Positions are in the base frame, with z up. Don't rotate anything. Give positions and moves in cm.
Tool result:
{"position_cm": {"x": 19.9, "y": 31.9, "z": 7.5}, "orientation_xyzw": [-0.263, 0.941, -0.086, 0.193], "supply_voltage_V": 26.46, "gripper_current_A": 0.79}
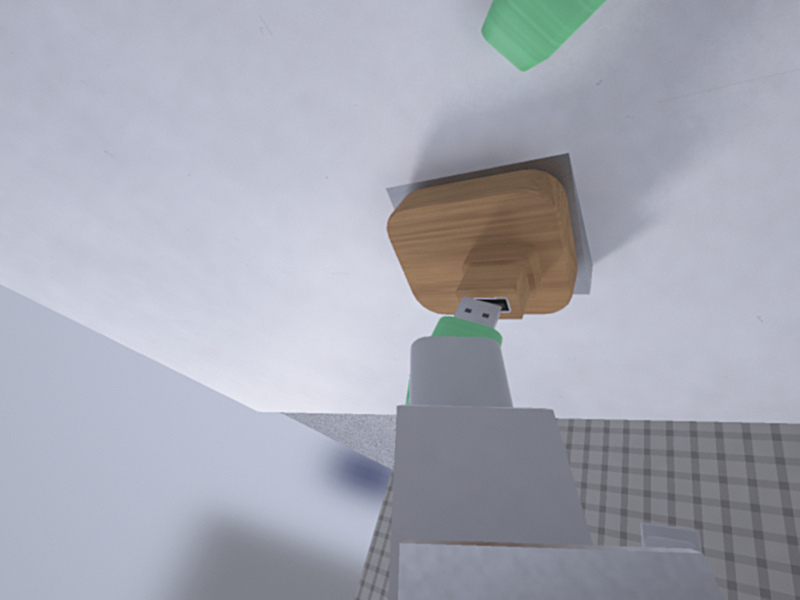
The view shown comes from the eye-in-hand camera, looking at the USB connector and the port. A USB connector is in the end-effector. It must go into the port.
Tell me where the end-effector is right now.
{"x": 19.9, "y": 31.9, "z": 7.5}
